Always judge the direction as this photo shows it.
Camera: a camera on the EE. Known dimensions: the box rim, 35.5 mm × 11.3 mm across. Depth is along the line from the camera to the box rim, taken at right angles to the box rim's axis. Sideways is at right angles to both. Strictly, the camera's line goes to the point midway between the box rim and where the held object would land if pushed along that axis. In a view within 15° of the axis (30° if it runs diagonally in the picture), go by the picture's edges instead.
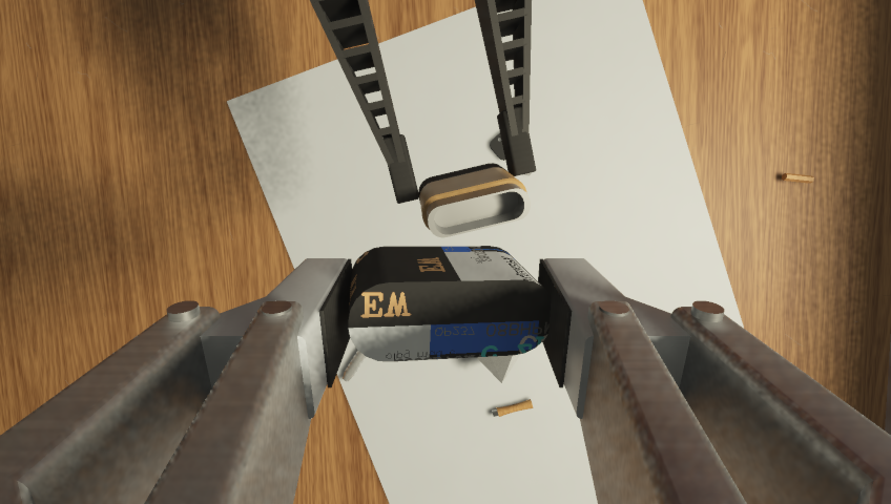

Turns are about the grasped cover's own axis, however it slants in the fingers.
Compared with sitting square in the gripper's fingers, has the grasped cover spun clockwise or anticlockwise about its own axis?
clockwise
